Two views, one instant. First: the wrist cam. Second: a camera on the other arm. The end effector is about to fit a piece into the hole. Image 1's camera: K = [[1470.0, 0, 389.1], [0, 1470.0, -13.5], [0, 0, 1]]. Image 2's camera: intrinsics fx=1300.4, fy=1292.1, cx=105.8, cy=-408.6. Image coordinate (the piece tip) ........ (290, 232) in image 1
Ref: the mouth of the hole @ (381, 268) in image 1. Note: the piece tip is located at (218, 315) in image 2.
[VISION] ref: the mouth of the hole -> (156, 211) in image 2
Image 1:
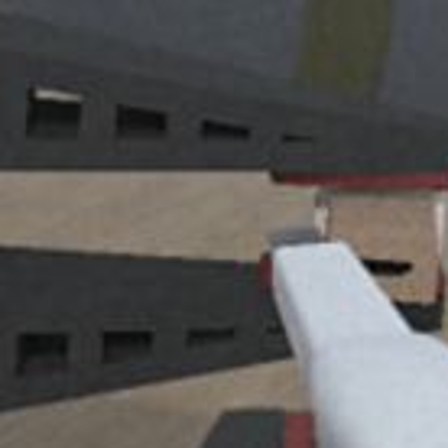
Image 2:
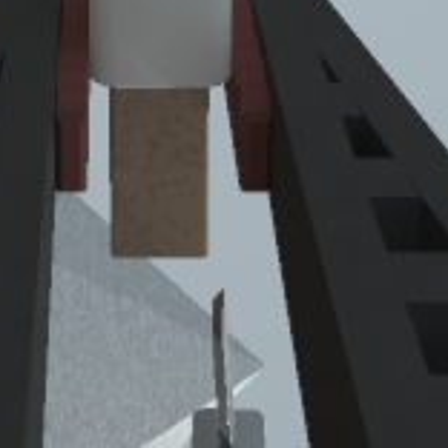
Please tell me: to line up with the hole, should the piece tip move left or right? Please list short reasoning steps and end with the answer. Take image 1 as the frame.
Tip at (290, 232), hole at (381, 268)
Gap along the axis ≈ 1.7 mm
Pushed straight in, it lands at (290, 226)
Its miss has a component of 91.6 px left
Scale that way ≈ 9.68 px/mm
Offset = 91.6 / 9.68 = 9.5 mm
Answer: Right

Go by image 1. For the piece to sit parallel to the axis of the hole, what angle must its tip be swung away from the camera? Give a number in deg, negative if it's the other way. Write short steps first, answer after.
Tip at (290, 232)
30 mm back along its center line: (349, 342)
If it were straight, that would be at (276, 368)
The difference has a component of 23.0 px closer to the camera
At about 11.27 px/mm, that's 23.0 / 11.27 = 2.0 mm
Its back end leans asin(2.0 / 30) = 4° that way, so its tip points farther from the camera
Answer: -4

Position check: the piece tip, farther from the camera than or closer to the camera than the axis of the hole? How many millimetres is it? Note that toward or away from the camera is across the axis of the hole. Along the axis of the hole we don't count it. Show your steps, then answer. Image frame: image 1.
Image 1: tip at (290, 232), hole at (381, 268)
Image 2: tip at (218, 315), hole at (156, 211)
Let g be the gap along the axis, d the offset away from image 1's camera, and s the offset to the right in image 1
s ≈ -9.5 mm
In image 1 it looks -4.2 mm out along the axis: 0.39 g + 0.92 d + 0.07 s = -4.2
In image 2 it looks 6.3 mm out along the axis: 0.86 g - 0.01 d - 0.51 s = 6.3
Solving: g = 1.6 mm, d = -4.5 mm
Answer: 4.5 mm closer

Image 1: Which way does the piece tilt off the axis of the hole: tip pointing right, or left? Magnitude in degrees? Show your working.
Tip at (290, 232)
30 mm back along its center line: (349, 342)
If it were straight, that would be at (276, 368)
The difference has a component of 72.0 px right
At about 12.2 px/mm, that's 72.0 / 12.2 = 5.9 mm
Its back end leans asin(5.9 / 30) = 11° that way, so its tip points left
Answer: 11° left

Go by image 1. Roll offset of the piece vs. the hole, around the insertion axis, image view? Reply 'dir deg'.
ccw 6

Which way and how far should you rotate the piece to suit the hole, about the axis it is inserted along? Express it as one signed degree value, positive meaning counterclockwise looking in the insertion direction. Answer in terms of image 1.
-6°
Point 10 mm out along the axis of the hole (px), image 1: (384, 309)
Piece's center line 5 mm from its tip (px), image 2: (222, 372)
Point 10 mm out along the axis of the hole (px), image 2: (155, 336)
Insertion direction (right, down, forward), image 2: [0.00, -1.00, -0.09]
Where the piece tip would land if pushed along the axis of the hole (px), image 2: (218, 292)

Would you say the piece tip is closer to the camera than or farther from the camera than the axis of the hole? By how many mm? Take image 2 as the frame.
9.5 mm closer
